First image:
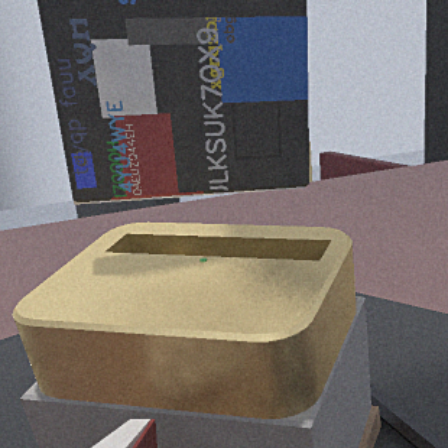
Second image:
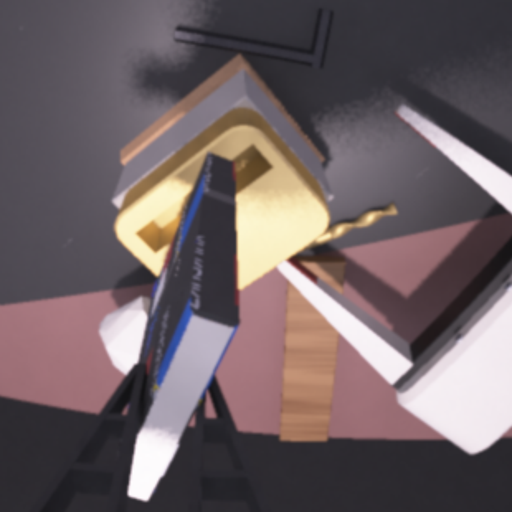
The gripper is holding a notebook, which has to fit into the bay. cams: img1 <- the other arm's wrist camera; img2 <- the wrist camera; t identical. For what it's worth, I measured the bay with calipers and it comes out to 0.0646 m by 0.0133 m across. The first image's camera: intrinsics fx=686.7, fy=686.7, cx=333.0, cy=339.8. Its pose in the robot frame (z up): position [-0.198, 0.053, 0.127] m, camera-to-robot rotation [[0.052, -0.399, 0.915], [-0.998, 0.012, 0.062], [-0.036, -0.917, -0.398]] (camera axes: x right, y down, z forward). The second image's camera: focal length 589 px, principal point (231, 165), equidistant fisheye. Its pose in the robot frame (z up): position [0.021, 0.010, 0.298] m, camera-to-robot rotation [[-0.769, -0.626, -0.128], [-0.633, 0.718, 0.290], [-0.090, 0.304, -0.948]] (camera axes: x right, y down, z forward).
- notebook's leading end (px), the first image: (194, 191)
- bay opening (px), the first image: (216, 246)
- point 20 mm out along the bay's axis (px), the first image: (204, 178)
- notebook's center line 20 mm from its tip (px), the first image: (187, 115)
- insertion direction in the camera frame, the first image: [0.07, 0.85, 0.53]
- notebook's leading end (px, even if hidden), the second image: (192, 226)
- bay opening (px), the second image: (201, 201)
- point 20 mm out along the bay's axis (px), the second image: (199, 226)
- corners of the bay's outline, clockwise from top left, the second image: (134, 233), (253, 143), (273, 167), (155, 253)
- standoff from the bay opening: 0.0162 m
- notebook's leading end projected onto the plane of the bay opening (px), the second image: (194, 206)
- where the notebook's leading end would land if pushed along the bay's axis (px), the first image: (204, 245)
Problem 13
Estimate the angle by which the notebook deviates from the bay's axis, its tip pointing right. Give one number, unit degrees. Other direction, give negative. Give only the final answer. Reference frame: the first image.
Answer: -5
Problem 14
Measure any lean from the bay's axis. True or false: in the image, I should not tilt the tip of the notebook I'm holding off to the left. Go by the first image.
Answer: True
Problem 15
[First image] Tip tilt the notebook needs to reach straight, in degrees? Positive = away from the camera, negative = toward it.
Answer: +3°
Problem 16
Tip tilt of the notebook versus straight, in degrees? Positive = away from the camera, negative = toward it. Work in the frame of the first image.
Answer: -3°
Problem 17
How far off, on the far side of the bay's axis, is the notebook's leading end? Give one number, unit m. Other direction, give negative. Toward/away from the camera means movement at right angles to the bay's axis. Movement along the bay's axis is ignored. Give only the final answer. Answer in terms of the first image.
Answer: 0.0019
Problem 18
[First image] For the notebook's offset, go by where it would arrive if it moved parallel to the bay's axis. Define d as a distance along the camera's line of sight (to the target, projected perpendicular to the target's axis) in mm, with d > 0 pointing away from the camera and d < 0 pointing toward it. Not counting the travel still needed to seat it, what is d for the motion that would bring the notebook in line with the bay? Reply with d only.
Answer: -1.9
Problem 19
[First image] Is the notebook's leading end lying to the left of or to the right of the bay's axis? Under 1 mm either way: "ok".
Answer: left
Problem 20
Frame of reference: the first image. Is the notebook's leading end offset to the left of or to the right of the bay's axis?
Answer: left
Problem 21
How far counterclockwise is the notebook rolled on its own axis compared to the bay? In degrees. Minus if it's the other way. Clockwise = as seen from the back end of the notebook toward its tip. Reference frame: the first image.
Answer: 29
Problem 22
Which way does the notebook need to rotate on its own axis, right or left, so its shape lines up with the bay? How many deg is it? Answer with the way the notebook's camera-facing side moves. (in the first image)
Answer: 29 deg left
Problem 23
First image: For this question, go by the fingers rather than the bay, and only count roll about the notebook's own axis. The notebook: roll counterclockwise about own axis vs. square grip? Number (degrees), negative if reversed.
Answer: -21
